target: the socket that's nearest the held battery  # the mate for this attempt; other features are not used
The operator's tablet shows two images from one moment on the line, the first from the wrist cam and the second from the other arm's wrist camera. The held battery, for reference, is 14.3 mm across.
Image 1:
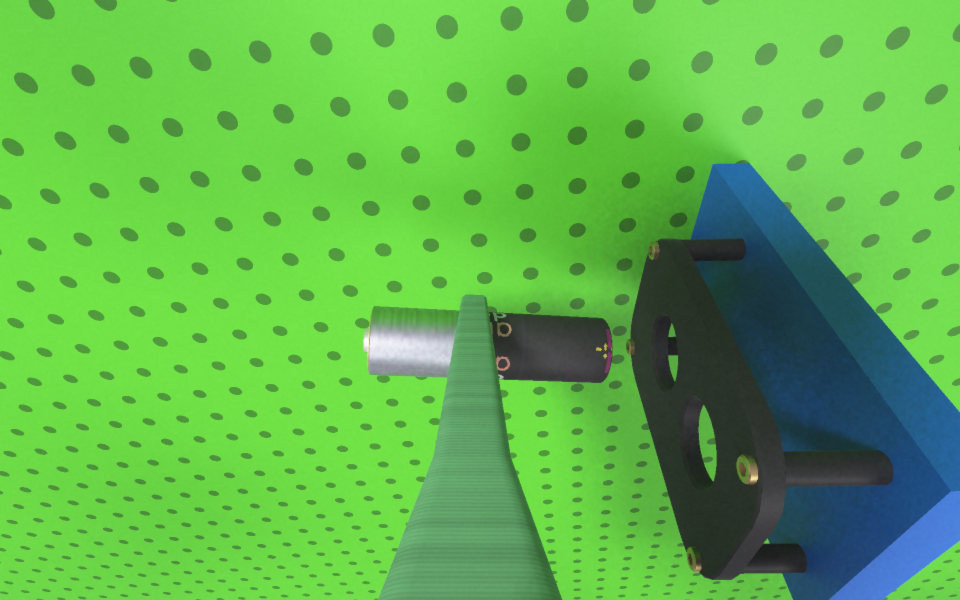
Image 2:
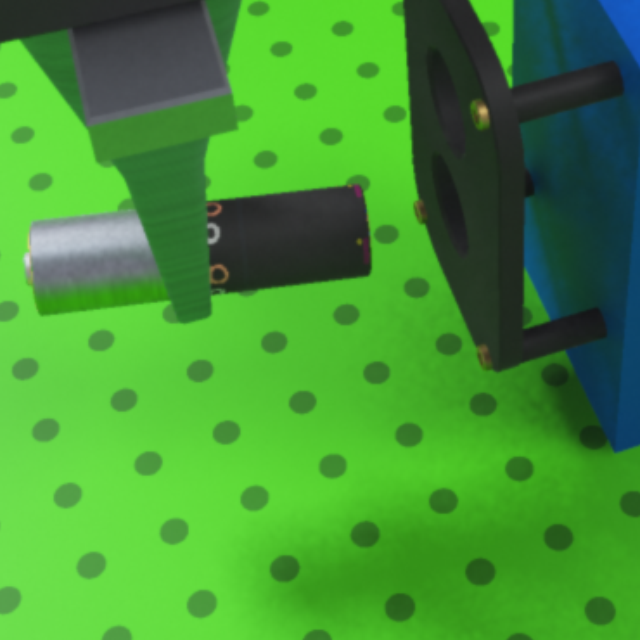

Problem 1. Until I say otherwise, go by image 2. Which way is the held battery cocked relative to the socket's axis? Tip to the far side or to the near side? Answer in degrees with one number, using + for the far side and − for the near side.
-3
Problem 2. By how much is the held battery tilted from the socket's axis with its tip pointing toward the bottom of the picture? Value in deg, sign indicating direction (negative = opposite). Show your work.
Tip at (365, 229)
50 mm back along its center line: (34, 268)
If it were straight, that would be at (42, 320)
The difference has a component of 52.6 px toward the top of the picture
At about 6.76 px/mm, that's 52.6 / 6.76 = 7.8 mm
Its back end leans asin(7.8 / 50) = 9° that way, so its tip points toward the bottom of the picture
Final answer: 9
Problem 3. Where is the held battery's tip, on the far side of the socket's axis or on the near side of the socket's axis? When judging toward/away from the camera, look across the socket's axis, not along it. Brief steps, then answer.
Image 2: tip at (365, 229), socket at (449, 204)
Image 1: tip at (601, 350), socket at (663, 352)
Let g be the gap along the axis, d the offset away from image 2's camera, and s the offset downward in image 2
s ≈ 0.2 mm
In image 2 it looks 13.4 mm out along the axis: 0.98 g + 0.2 d = 13.4
In image 1 it looks -0.7 mm across the axis (down is positive): -1.0 d + 0.07 s = -0.7
Solving: g = 13.5 mm, d = 0.7 mm
Final answer: Far side
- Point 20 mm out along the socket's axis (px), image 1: (572, 353)
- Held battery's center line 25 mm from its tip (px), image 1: (489, 345)
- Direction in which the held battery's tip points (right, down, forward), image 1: [0.99, 0.05, 0.14]
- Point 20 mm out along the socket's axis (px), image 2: (325, 239)
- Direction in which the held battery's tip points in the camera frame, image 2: [0.98, -0.10, 0.15]
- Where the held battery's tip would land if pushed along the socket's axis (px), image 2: (449, 206)
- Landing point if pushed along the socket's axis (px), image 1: (662, 349)
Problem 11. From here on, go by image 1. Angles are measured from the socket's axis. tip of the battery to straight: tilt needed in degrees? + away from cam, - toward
-9°
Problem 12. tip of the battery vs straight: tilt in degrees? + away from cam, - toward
+9°
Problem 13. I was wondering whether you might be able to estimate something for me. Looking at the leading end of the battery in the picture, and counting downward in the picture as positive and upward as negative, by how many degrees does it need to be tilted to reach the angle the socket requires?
-3°
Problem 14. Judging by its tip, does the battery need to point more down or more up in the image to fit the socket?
up
